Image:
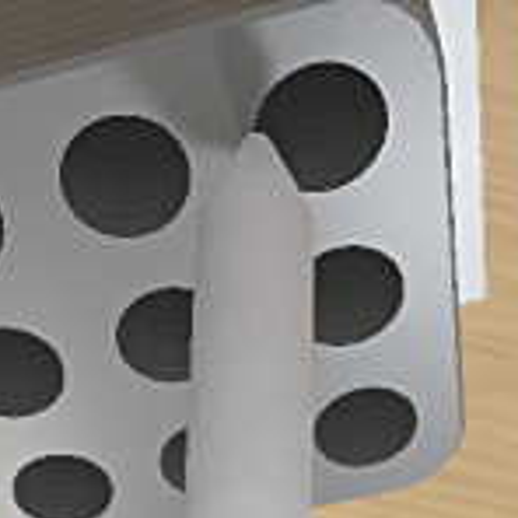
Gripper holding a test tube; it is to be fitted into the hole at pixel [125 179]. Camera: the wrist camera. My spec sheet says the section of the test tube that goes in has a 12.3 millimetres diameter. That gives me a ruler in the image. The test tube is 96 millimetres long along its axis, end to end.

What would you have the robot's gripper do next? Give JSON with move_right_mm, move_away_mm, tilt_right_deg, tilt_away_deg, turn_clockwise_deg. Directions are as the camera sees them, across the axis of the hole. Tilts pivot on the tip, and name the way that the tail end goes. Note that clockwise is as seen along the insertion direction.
{"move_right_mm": -14.7, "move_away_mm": 2.8, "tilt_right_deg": 6, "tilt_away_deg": -9, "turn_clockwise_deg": 0}
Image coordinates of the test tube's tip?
[257, 144]
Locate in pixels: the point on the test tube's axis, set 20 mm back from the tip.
[253, 294]
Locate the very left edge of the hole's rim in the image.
[60, 185]
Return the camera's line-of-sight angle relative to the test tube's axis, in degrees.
42
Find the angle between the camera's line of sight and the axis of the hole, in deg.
34
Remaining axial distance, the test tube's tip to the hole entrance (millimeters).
0.6 mm
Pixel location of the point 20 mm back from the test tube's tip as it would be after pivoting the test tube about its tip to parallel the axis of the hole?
[272, 267]
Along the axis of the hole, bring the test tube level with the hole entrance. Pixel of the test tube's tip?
[256, 141]
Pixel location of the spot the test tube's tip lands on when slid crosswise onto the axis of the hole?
[125, 182]
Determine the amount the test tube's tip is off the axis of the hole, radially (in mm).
15.0
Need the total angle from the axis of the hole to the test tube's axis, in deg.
11
